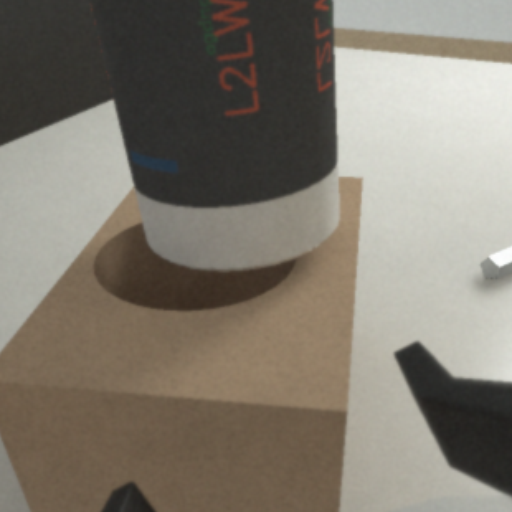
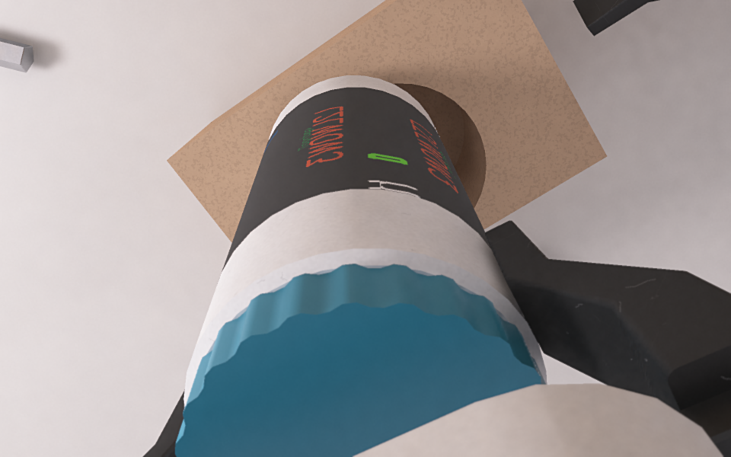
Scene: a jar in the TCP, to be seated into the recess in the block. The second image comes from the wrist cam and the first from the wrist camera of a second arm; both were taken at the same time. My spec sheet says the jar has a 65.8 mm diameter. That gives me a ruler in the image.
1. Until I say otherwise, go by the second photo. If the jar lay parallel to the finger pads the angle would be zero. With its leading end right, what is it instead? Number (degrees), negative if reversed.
0

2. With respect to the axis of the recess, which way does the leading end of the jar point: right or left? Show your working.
Leading end at (354,161)
50 mm back along its center line: (356,213)
If it were straight, that would be at (350,202)
The difference has a component of 6.7 px right
At about 3.23 px/mm, that's 6.7 / 3.23 = 2.1 mm
Its back end leans asin(2.1 / 50) = 2° that way, so its leading end points left
Answer: Left

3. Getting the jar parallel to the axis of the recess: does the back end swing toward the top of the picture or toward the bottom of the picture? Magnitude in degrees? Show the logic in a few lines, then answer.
Leading end at (354,161)
50 mm back along its center line: (356,213)
If it were straight, that would be at (350,202)
The difference has a component of 10.5 px toward the bottom of the picture
At about 3.07 px/mm, that's 10.5 / 3.07 = 3.4 mm
Its back end leans asin(3.4 / 50) = 4° that way, so its leading end points toward the top of the picture
Answer: Up, 4°

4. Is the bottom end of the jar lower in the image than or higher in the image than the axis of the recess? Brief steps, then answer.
Leading end at (354,161), recess at (399,170)
Gap along the axis ≈ 5.6 mm
Pushed straight in, it lands at (354,157)
Its miss has a component of 12.9 px toward the top of the picture
Scale that way ≈ 2.49 px/mm
Offset = 12.9 / 2.49 = 5.2 mm
Answer: Higher

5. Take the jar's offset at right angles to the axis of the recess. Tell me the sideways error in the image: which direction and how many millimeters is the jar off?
Left, 17.7 mm

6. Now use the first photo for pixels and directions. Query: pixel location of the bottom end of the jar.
(243,226)

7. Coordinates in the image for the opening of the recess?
(196,254)

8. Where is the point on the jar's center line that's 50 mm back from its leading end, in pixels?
(222,70)

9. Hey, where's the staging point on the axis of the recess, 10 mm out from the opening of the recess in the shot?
(193,227)

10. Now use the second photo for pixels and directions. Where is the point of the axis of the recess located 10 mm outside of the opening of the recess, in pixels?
(400,177)

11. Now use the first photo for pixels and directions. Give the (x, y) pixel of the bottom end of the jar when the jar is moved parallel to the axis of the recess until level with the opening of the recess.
(244,240)

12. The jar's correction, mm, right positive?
-16.6 mm

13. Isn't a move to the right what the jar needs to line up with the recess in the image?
No

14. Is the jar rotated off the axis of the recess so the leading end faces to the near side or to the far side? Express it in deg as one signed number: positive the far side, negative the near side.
-1
